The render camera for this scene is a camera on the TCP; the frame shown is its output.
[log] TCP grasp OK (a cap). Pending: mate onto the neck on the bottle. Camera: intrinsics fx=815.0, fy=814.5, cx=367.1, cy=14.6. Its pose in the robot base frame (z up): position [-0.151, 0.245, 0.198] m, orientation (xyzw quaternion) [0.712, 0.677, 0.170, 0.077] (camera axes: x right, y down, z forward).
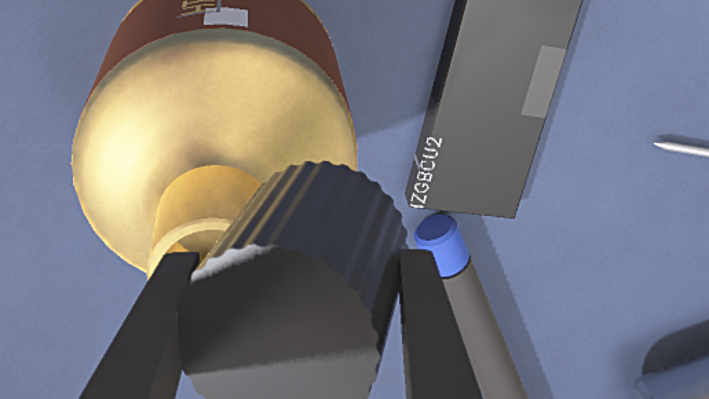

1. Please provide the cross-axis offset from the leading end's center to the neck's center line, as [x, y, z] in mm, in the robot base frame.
[6.7, -16.7, 0.0]
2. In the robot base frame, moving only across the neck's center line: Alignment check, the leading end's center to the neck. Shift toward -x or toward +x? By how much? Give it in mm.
+x, 7 mm
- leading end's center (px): [324, 240]
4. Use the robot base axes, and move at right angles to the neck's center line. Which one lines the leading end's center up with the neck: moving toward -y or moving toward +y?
-y
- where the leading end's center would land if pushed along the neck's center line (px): [322, 223]
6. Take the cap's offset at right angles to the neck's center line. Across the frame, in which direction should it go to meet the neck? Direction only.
left
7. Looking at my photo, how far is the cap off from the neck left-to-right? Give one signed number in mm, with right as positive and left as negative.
+16 mm
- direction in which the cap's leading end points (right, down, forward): [0.18, -0.19, 0.97]
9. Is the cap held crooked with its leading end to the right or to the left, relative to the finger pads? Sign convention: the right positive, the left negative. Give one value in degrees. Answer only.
11
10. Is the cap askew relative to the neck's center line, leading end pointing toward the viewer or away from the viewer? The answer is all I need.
away
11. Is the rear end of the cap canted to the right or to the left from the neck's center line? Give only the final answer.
left
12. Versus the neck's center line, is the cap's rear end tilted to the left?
yes
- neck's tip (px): [211, 273]
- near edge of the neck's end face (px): [207, 219]
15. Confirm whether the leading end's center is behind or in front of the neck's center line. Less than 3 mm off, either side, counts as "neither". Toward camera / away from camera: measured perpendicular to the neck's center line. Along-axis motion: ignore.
in front
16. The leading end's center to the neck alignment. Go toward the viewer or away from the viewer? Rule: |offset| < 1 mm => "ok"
away
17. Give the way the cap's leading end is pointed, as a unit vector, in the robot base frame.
[0.16, 0.30, -0.94]
